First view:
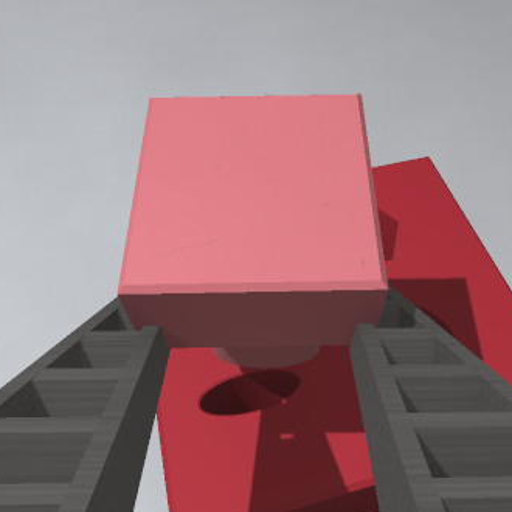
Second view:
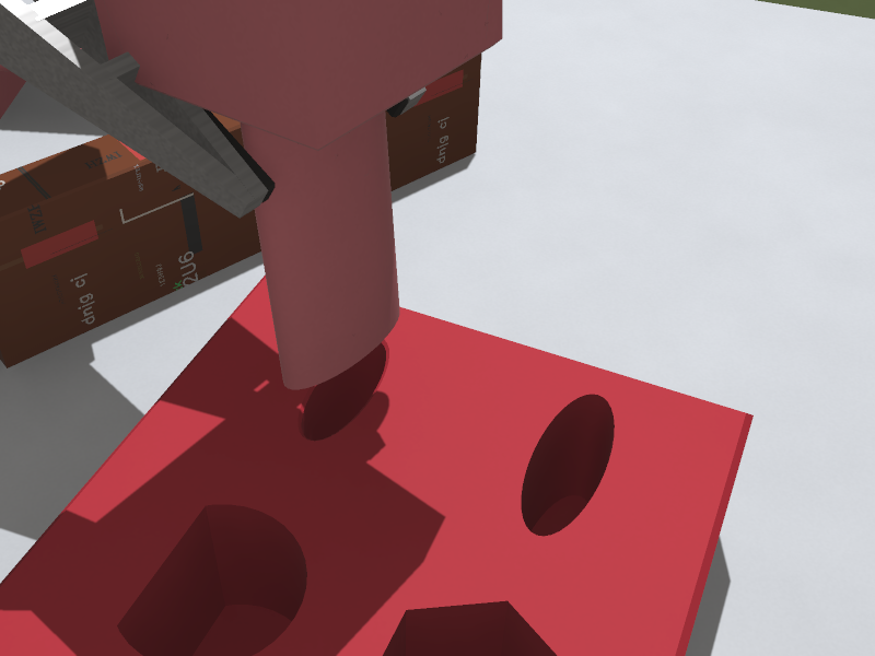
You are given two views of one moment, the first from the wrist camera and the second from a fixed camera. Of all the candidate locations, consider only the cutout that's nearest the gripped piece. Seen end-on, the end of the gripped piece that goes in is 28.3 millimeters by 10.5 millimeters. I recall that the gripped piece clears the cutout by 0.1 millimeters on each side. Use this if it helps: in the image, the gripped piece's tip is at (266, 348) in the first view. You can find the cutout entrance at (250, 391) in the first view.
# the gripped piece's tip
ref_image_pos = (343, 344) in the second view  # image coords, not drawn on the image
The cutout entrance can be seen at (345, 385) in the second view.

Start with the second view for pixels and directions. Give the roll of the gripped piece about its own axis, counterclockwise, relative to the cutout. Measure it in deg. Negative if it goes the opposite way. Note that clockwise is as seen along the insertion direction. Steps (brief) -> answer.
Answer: Across its tip, its midline runs from (289, 386) to (393, 305)
Matched to the cutout, that would run from (306, 393) to (377, 300)
So it's rolled about 14° clockwise
Final answer: -14
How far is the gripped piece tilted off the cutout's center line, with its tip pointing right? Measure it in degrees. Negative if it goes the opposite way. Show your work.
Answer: Tip at (343, 344)
50 mm back along its center line: (312, 77)
If it were straight, that would be at (331, 90)
The difference has a component of 18.6 px left
At about 6.98 px/mm, that's 18.6 / 6.98 = 2.7 mm
Its upper end leans asin(2.7 / 50) = 3° that way, so its tip points right
Final answer: 3
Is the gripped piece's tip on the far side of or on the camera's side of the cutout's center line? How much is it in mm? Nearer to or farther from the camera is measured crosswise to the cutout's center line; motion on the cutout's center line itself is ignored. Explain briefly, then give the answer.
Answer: The second view: tip at (343, 344), cutout at (345, 385)
The first view: tip at (266, 348), cutout at (250, 391)
Let g be the gap along the axis, d the offset away from the second view's camera, and s the offset to the right in the second view
s ≈ 0.1 mm
In the second view it looks 7.2 mm out along the axis: 0.7 g + 0.72 d = 7.2
In the first view it looks 10.2 mm out along the axis: 0.39 g - 0.59 d + 0.71 s = 10.2
Solving: g = 16.6 mm, d = -6.2 mm
Final answer: 6.2 mm to the camera's side
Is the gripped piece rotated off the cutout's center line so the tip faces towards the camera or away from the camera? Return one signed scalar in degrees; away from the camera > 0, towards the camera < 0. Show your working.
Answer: If it were straight, the gripped piece would be seen about 46° from end-on
It's seen about 51° from end-on
Its upper end leans 51 - 46 = 5° away from the camera, so its tip points towards the camera
Final answer: -5
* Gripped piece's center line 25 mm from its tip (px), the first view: (263, 308)
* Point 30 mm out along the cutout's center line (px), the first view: (247, 340)
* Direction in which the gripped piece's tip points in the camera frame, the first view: [0.01, 0.62, 0.78]
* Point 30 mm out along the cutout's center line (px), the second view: (339, 263)
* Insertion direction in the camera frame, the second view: [-0.02, 0.73, 0.68]
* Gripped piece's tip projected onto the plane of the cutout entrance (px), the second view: (346, 410)
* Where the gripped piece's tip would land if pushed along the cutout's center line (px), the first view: (266, 375)
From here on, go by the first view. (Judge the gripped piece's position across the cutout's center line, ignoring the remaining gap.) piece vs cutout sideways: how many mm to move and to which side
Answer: 4.6 mm, left
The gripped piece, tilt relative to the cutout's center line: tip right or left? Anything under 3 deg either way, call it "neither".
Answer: neither
